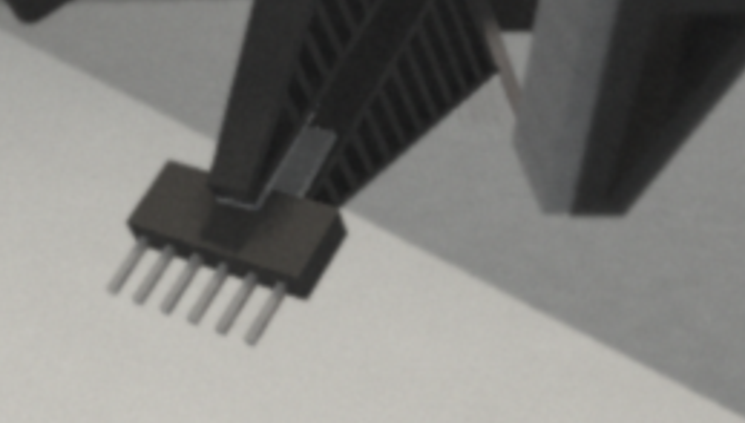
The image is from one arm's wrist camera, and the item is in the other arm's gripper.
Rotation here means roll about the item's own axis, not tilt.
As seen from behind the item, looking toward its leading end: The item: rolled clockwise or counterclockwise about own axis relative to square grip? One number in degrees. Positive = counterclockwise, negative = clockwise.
+5

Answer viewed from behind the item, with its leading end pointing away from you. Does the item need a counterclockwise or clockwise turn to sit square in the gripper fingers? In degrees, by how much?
5° clockwise

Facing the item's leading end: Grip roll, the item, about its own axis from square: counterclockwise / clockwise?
Clockwise
